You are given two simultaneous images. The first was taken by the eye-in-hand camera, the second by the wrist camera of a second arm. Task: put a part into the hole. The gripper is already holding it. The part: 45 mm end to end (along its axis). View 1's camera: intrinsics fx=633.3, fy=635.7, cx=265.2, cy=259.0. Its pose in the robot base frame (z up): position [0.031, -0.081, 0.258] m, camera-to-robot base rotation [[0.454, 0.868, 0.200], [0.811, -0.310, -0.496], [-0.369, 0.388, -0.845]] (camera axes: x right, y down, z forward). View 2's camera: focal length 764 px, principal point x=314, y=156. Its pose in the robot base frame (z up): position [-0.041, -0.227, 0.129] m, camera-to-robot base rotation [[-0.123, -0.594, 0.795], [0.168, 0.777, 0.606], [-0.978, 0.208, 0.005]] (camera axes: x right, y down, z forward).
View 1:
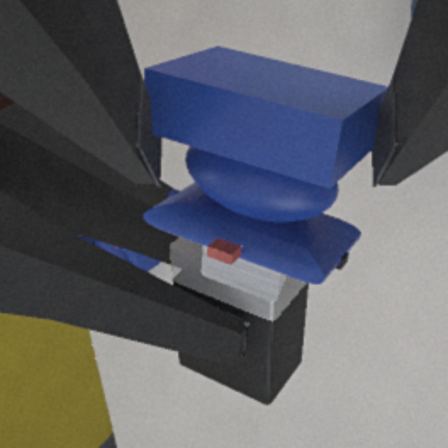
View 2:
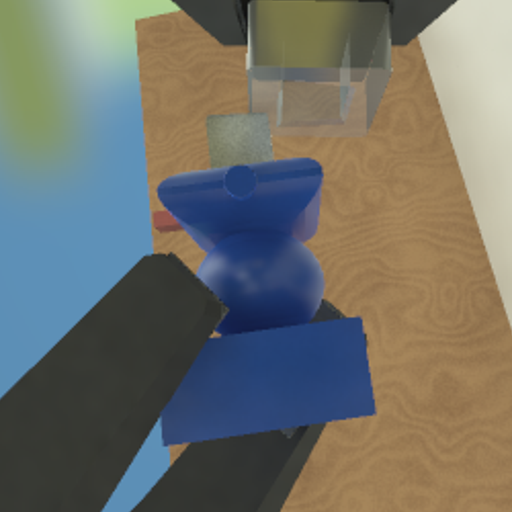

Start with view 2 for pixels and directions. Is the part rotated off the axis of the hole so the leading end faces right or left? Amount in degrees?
8 deg left

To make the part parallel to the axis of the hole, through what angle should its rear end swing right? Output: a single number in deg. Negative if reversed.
-8

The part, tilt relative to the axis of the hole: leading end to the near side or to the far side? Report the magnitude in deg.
1 deg to the near side

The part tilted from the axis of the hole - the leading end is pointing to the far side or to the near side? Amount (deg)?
1 deg to the near side

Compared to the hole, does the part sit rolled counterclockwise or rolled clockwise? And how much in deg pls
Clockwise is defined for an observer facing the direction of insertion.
3 deg counterclockwise

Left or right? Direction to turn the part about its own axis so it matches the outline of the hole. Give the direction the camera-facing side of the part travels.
right

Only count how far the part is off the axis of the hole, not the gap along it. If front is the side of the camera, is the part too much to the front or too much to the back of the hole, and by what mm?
Too much to the back, 8 mm.

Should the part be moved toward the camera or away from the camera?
toward the camera

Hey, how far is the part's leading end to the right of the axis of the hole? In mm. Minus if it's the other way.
-12

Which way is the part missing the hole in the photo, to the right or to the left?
It's missing it to the left.

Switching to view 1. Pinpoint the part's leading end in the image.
x=247, y=279

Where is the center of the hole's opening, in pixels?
x=241, y=245

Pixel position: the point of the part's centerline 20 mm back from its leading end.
x=257, y=199

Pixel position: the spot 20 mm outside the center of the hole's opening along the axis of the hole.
x=242, y=173

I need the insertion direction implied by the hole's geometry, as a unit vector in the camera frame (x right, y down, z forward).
[-0.03, 0.80, 0.61]

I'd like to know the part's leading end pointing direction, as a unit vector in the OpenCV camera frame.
[-0.11, 0.85, 0.51]

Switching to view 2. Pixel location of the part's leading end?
x=240, y=129

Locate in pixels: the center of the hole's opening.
x=313, y=106

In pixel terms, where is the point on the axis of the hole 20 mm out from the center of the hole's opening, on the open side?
x=314, y=235

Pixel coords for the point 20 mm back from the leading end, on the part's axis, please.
x=255, y=250

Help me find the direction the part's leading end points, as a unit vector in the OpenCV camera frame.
[-0.14, -0.96, 0.26]

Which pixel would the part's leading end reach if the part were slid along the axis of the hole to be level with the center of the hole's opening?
x=240, y=123

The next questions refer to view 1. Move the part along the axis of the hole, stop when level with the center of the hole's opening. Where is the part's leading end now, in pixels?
x=247, y=283

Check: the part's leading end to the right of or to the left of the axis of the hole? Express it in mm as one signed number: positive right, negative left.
2

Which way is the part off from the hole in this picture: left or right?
right

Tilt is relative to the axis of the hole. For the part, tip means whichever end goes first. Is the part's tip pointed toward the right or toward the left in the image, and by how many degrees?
Toward the left, 5°
